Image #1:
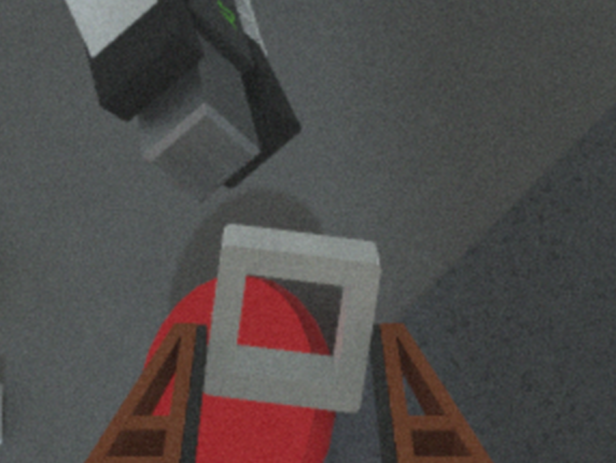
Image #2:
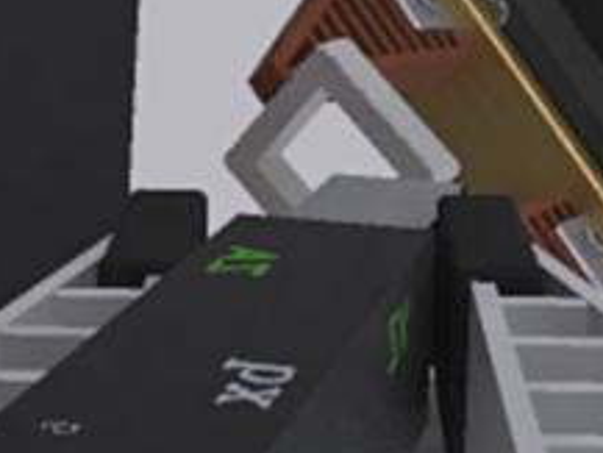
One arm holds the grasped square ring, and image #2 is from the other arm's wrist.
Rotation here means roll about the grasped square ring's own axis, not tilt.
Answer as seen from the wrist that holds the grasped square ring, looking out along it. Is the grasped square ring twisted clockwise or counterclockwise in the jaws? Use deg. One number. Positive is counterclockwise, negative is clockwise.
-8

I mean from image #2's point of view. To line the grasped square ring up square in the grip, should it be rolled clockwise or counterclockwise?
Clockwise

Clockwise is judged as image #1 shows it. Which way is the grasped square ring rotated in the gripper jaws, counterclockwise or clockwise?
Clockwise

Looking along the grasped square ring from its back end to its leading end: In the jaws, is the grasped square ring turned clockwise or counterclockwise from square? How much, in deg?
Clockwise, 8°
